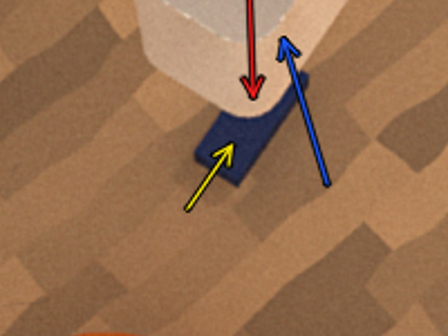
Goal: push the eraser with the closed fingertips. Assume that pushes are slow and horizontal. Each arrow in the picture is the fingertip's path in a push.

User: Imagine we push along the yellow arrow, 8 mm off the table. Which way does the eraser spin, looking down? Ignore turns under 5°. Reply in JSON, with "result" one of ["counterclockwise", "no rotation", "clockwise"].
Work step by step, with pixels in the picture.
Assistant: The push goes from (187, 208) to (231, 145).
In the picture, it goes mostly up.
The center of mass is at (251, 118).
The push's line passes through the center of mass.
Pushing up, through the center of mass, slides it with almost no turn.
Answer: {"result": "no rotation"}
